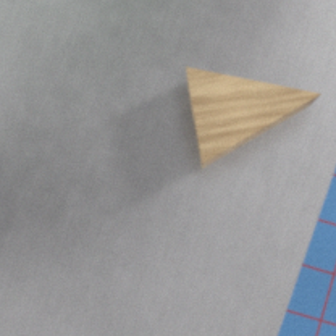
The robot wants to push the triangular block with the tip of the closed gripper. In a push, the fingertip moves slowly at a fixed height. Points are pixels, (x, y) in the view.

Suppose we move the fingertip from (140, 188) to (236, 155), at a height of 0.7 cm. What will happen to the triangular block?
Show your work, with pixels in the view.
In the view, it goes mostly right.
The center of mass is at (234, 113). Projected to the push's height, it's at (233, 117).
The push's line passes below the center of mass.
Pushing right, below the center of mass, turns it counterclockwise.
Answer: It slides, and turns counterclockwise by about 45° (seen from above).
